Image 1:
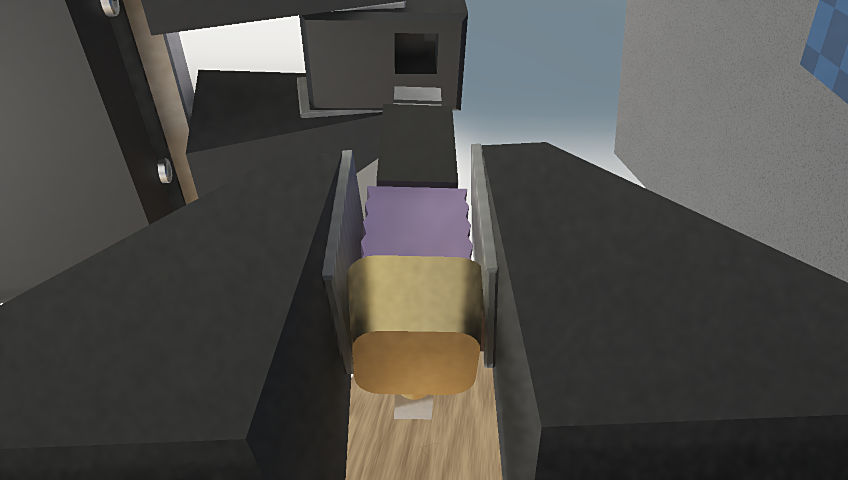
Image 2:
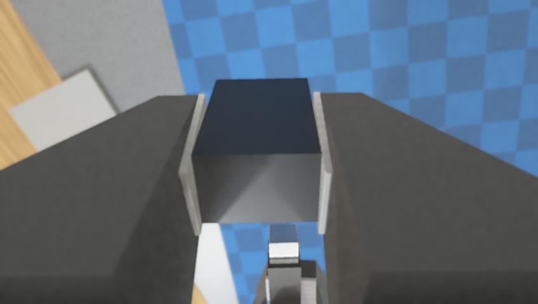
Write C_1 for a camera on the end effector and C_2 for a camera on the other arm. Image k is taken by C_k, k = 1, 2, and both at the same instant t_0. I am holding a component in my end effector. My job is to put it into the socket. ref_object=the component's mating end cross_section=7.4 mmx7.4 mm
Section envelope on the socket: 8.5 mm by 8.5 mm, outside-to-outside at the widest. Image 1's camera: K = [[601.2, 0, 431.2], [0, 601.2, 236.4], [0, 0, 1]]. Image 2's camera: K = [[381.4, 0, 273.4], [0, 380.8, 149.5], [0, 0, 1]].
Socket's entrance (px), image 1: [416, 54]
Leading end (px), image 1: [417, 106]
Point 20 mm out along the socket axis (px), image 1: [420, 106]
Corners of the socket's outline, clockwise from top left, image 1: [394, 33], [438, 33], [436, 74], [394, 73]
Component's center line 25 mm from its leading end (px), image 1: [416, 199]
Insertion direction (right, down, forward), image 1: [-0.05, -0.68, 0.74]
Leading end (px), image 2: [283, 233]
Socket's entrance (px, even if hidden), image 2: [274, 159]
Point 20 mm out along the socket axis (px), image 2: [276, 223]
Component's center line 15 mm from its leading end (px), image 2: [284, 273]
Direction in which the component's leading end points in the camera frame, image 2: [-0.03, -0.86, -0.51]
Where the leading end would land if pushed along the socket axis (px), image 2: [282, 161]
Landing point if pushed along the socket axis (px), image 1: [412, 45]
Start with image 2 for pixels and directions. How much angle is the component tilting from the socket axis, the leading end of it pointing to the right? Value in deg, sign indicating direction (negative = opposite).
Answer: -1
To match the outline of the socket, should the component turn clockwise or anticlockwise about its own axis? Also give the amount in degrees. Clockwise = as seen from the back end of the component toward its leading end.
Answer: 1° anticlockwise
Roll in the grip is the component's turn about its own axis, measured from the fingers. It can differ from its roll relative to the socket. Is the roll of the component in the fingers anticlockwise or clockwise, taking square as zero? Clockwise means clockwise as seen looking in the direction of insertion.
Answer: Clockwise
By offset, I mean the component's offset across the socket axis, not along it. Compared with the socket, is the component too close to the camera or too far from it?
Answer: Too close
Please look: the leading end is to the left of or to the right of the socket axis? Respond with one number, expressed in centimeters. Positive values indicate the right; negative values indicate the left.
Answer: 0.2
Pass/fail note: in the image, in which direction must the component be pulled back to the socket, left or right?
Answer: Left
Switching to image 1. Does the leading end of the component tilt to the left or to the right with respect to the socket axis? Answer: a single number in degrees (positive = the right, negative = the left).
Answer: 2
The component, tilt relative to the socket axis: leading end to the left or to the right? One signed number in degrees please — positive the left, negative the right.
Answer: -2
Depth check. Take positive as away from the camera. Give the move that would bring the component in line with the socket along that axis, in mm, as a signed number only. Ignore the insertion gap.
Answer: +2
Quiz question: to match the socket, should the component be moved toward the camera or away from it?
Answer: Away from it
